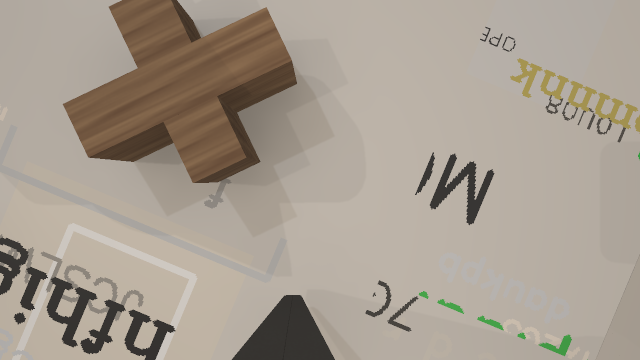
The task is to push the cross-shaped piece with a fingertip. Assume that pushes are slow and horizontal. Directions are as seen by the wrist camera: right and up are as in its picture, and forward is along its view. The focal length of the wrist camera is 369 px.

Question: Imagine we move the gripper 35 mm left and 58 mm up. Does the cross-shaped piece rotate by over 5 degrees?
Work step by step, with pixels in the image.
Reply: The push goes from (293, 298) to (199, 145).
In the image, it goes mostly up.
The center of mass is at (192, 92). Projected to the push's height, it's at (197, 95).
The push's line passes left of the center of mass.
Pushing up, left of the center of mass, turns it clockwise.
Answer: Yes

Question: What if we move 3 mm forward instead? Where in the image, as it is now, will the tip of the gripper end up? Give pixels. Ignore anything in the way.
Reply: (292, 294)
